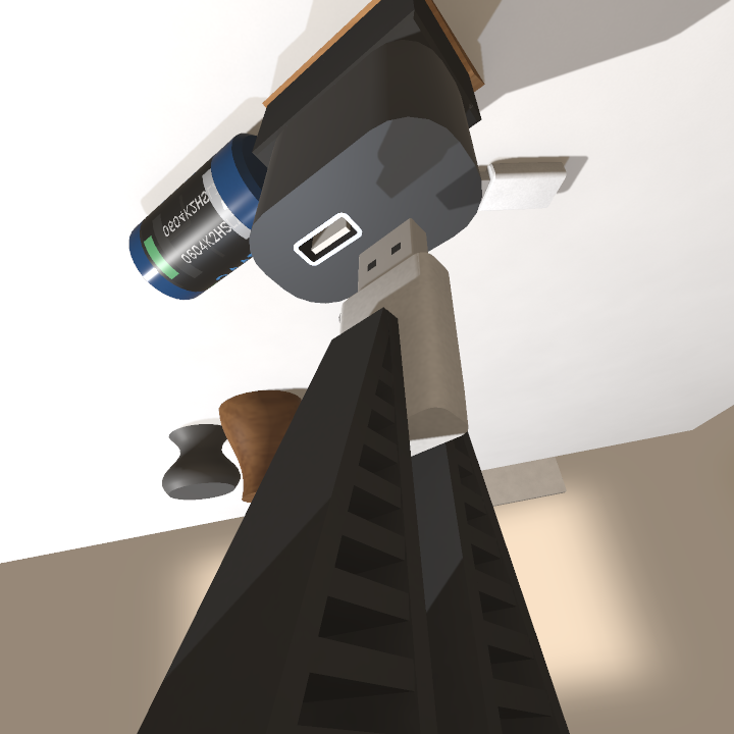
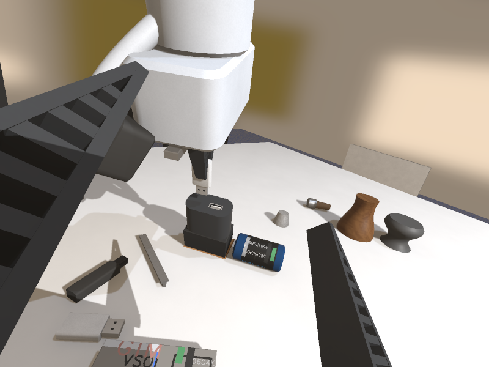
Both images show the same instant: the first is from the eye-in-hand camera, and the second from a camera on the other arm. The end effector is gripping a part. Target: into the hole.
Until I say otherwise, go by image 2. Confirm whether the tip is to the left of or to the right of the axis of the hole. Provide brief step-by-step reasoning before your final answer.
Tip at (202, 193), hole at (215, 206)
Gap along the axis ≈ 12.5 mm
Pushed straight in, it lands at (202, 202)
Its miss has a component of 13.4 px to the left
Scale that way ≈ 0.97 px/mm
Offset = 13.4 / 0.97 = 13.8 mm
Answer: Left
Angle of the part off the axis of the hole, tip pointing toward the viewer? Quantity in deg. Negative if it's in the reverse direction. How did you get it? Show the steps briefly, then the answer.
If it were straight, the part would be seen about 48° from end-on
It's seen about 48° from end-on
Its rear end leans 48 - 48 = 0°
Answer: 0
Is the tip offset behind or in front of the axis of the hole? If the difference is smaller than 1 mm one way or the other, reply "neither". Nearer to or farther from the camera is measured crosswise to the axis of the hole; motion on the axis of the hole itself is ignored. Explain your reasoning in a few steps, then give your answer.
Image 2: tip at (202, 193), hole at (215, 206)
Image 1: tip at (391, 244), hole at (327, 240)
Let g be the gap along the axis, d the offset away from image 2's camera, and s the offset to the right in image 2
s ≈ -13.8 mm
In image 2 it looks 13.3 mm out along the axis: 0.71 g + 0.7 d + 0.03 s = 13.3
In image 1 it looks 11.4 mm across the axis (right is positive): 0.93 d - 0.36 s = 11.4
Solving: g = 12.5 mm, d = 6.9 mm
Answer: Behind
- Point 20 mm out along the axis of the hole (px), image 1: (319, 308)
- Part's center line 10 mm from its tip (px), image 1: (392, 281)
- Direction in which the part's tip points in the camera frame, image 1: [0.01, -0.77, 0.64]
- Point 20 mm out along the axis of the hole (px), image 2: (216, 192)
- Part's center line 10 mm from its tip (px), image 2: (202, 185)
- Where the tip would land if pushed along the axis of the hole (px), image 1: (390, 203)
